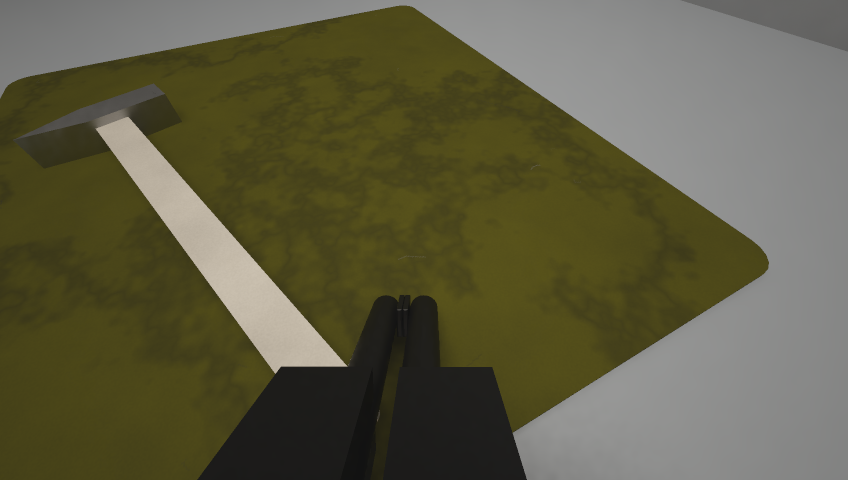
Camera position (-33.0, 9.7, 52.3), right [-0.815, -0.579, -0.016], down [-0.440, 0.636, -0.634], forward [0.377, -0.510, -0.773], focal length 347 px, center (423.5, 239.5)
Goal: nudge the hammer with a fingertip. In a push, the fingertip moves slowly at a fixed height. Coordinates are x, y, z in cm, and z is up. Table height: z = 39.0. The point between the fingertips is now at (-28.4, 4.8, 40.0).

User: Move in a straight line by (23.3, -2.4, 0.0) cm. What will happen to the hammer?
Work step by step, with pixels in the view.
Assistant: The push goes from (405, 307) to (155, 107).
In the view, it goes mostly left.
The center of mass is at (128, 136).
The push's line passes above the center of mass.
Pushing left, above the center of mass, turns it counterclockwise.
Answer: It slides, and turns counterclockwise by about 15° (seen from above).

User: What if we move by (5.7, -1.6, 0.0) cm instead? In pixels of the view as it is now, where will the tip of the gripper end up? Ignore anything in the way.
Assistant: (332, 222)
